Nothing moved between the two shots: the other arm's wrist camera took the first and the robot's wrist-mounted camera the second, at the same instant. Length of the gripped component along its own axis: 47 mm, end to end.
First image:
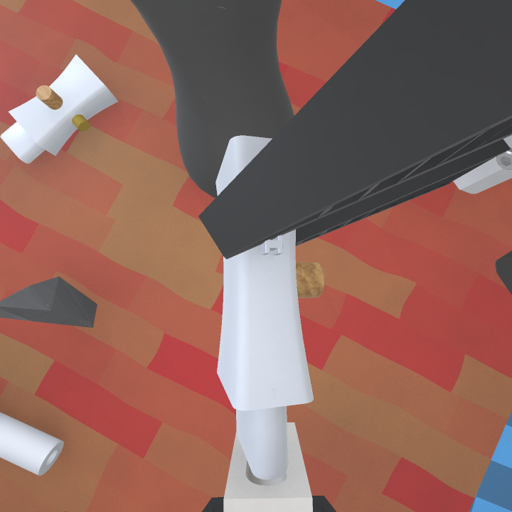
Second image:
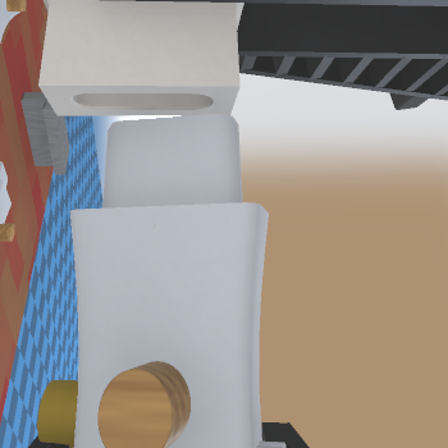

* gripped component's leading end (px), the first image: [259, 450]
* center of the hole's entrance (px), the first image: [266, 452]
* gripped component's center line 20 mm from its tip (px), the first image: [256, 321]
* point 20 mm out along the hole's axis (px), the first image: [263, 331]
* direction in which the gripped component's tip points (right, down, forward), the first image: [0.02, 0.99, -0.11]
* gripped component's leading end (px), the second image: [172, 122]
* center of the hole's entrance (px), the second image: [142, 102]
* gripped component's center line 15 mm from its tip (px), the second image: [171, 260]
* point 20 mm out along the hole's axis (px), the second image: [135, 290]
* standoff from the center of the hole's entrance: 2 mm
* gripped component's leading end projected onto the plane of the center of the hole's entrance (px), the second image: [172, 105]
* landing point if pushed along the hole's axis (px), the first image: [259, 465]

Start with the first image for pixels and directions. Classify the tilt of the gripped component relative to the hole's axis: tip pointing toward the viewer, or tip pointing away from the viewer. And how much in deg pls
0.0°

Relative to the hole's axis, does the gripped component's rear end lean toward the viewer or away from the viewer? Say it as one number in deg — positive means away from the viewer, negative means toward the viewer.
0.0

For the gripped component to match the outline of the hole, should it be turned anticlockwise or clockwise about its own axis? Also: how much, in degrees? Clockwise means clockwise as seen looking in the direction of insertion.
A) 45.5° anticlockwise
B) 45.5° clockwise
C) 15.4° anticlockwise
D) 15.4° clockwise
D

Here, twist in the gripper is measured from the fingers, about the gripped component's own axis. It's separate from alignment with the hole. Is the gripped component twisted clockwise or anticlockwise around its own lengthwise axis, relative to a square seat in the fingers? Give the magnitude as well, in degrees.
15.4° anticlockwise

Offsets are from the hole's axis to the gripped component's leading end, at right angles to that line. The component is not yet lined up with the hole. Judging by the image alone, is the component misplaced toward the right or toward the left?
Toward the left

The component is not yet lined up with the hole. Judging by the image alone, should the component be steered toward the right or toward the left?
Toward the right

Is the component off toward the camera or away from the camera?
toward the camera

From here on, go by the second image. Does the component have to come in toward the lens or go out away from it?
in

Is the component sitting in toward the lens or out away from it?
out
